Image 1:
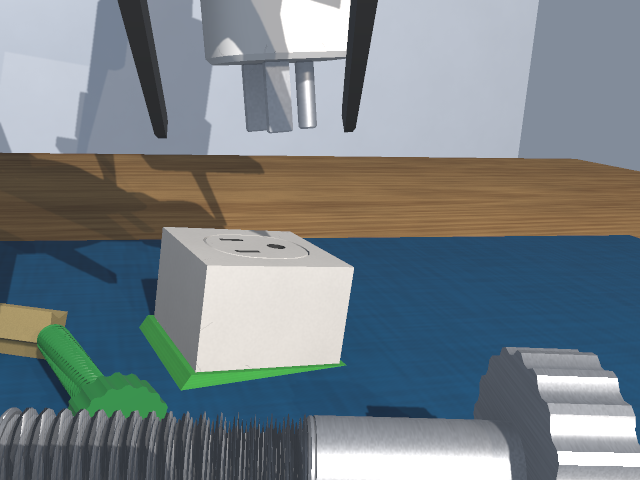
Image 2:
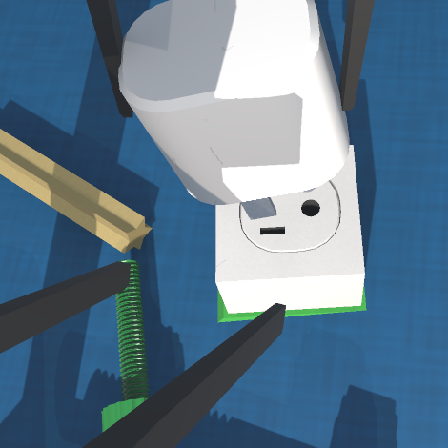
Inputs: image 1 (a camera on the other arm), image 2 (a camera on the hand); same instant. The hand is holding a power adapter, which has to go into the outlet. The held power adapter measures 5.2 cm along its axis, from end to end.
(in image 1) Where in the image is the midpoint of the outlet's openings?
(256, 245)

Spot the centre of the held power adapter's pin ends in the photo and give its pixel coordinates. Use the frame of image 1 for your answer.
(287, 130)

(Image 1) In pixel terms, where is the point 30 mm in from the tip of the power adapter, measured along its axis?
(279, 6)

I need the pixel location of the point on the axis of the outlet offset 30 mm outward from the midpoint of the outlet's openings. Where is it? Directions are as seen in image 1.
(270, 137)

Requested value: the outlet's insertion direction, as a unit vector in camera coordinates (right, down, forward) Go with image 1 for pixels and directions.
[-0.14, 0.97, 0.20]

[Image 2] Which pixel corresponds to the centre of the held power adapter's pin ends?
(283, 189)

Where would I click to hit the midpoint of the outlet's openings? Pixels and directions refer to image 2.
(289, 209)

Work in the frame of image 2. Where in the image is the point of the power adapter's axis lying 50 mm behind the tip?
(217, 44)

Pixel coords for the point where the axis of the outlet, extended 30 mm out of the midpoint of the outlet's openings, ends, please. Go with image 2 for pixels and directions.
(283, 155)

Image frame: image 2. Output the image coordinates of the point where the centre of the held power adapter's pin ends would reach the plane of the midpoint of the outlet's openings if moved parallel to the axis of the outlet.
(290, 244)

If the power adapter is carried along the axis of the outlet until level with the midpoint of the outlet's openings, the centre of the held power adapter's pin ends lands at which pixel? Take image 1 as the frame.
(271, 256)

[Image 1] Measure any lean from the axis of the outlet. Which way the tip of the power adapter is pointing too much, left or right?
It points too much to the right.

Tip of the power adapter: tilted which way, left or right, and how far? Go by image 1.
11° to the right

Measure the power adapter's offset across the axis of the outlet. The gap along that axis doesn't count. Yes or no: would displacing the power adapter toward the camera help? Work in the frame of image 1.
No

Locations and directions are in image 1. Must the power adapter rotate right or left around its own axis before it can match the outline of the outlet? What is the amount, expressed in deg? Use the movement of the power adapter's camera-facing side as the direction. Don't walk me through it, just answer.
left, 2°

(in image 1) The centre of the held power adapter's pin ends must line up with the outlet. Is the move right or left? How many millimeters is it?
left, 4 mm

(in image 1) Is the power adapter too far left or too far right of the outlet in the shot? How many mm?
Right, 4 mm

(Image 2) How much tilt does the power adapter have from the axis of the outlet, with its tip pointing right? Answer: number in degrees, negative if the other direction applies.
+10

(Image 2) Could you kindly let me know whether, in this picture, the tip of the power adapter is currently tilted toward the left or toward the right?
The tip is tilted toward the right.
